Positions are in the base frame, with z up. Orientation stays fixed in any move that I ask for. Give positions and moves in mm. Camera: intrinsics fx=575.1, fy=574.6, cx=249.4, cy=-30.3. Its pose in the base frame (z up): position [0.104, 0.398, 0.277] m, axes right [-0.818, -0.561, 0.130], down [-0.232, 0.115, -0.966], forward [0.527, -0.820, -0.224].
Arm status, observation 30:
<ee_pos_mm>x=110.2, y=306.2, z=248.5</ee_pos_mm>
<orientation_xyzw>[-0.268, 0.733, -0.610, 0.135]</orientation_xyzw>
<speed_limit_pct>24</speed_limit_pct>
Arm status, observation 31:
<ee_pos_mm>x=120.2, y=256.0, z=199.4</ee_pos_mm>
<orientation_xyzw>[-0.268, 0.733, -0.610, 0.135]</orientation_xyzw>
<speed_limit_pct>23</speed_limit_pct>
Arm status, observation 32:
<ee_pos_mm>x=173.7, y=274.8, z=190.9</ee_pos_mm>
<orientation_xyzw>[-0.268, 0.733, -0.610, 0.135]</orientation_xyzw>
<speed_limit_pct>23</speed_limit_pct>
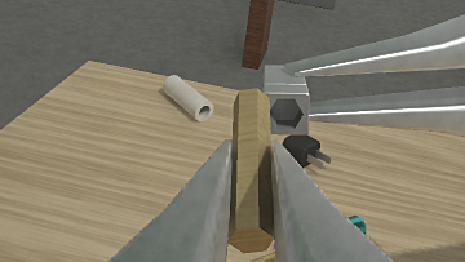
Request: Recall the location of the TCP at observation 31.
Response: x=120.2, y=256.0, z=199.4
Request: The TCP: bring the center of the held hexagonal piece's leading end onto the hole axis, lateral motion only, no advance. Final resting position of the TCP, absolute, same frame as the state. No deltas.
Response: x=163.2, y=269.7, z=185.1
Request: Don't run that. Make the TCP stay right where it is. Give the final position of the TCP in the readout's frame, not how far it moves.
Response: x=173.7, y=274.8, z=190.9
